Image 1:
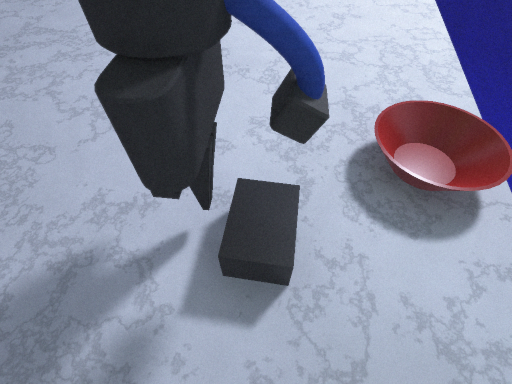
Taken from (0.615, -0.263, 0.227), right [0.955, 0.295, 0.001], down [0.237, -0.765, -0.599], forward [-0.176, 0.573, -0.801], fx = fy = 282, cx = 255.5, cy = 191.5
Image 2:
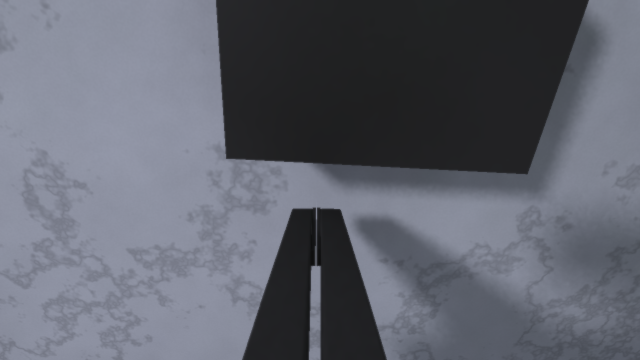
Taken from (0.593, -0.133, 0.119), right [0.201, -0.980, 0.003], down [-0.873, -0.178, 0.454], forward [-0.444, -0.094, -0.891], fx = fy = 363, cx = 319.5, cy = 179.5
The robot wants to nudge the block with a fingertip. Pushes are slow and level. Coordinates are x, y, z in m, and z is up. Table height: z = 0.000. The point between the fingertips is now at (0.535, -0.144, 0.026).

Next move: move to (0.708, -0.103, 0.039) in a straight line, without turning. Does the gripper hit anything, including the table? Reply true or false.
true
